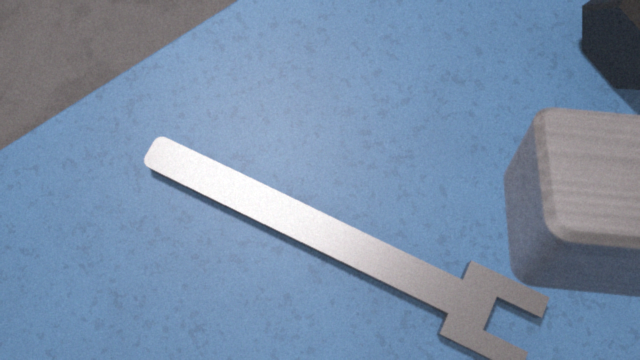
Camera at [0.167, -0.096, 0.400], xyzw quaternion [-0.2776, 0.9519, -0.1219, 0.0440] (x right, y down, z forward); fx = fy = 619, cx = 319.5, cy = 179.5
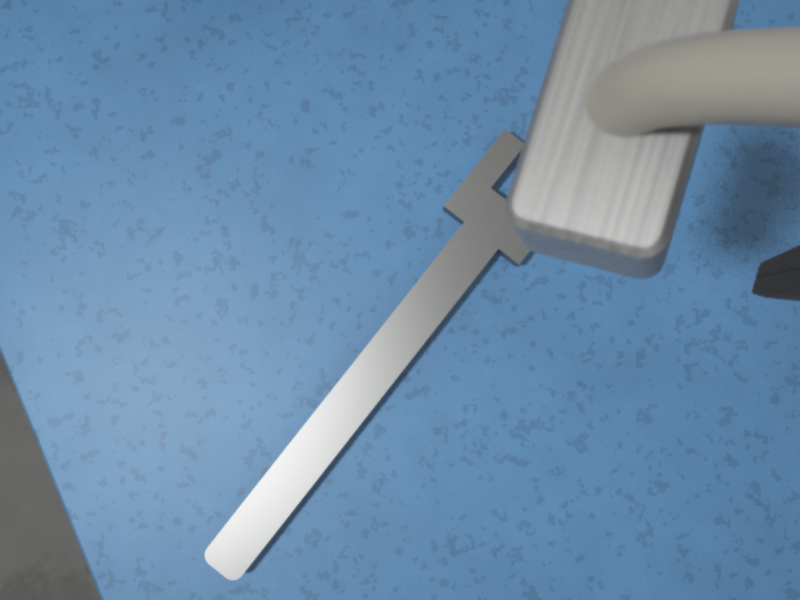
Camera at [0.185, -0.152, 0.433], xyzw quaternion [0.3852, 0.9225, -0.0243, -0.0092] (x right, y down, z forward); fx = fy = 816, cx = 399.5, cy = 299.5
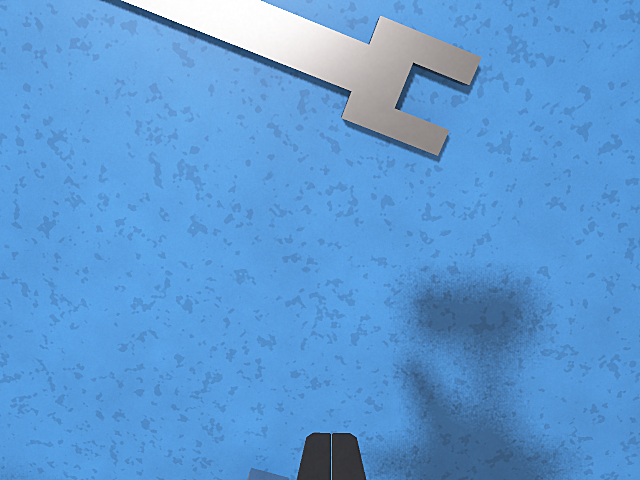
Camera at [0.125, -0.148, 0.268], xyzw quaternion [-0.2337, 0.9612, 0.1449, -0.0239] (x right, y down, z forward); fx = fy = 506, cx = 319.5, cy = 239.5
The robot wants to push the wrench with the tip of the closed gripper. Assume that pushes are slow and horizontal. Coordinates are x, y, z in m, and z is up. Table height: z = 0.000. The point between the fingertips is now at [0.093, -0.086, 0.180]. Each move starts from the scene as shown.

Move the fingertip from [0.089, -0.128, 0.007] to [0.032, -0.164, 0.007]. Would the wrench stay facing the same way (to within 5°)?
Yes

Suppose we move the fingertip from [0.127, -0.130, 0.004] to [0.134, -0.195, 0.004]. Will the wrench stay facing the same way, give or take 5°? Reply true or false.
false

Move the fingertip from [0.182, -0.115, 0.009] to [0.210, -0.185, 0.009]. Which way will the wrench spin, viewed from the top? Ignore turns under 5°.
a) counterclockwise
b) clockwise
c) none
b

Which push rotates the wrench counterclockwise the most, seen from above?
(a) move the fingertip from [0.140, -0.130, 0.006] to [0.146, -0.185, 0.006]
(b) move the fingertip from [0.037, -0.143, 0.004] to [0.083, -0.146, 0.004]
(a)
